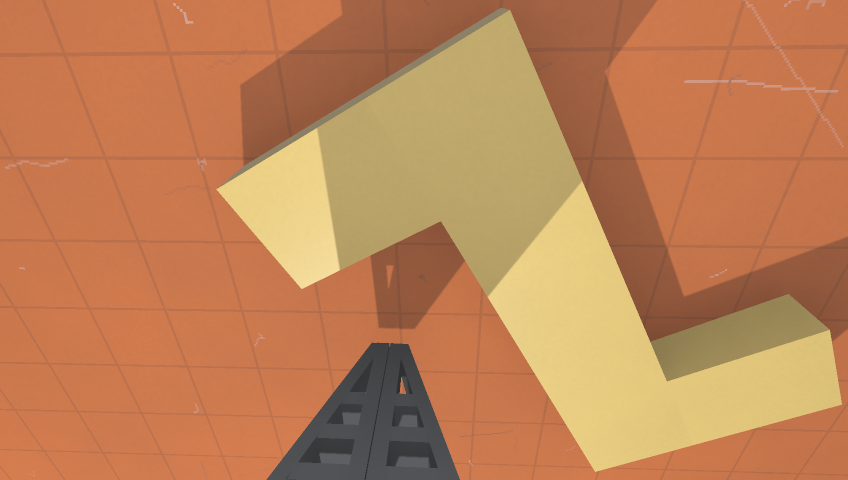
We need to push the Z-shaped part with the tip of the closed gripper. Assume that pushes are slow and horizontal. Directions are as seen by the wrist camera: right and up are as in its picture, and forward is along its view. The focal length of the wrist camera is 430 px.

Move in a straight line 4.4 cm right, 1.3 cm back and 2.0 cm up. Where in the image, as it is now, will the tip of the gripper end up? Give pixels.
[612, 266]

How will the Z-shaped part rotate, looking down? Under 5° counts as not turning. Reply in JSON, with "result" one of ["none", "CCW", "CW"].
{"result": "none"}
